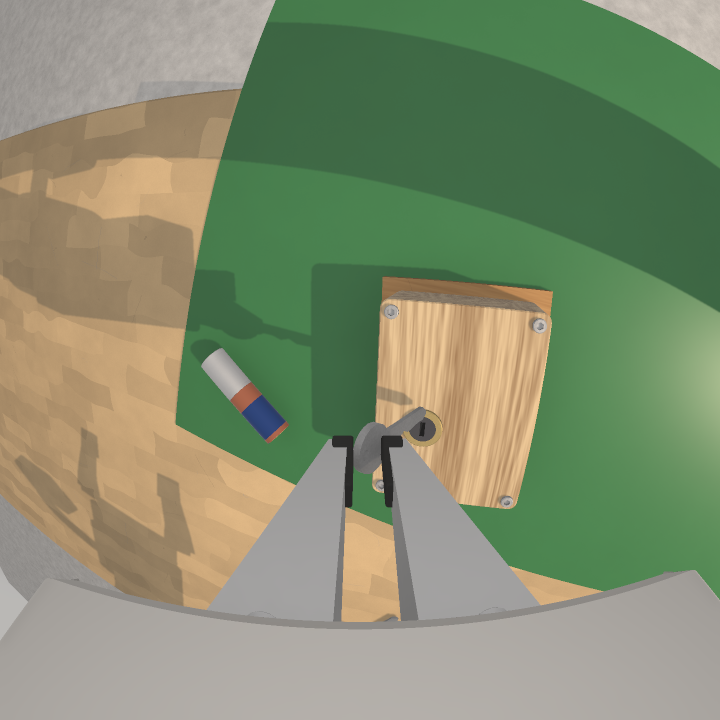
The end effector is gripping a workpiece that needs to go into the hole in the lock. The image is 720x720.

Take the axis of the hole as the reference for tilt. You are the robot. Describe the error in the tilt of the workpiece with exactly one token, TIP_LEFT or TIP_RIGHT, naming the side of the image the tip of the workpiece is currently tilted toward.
TIP_RIGHT
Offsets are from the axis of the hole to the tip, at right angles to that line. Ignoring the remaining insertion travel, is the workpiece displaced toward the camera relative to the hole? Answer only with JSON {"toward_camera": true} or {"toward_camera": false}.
{"toward_camera": true}
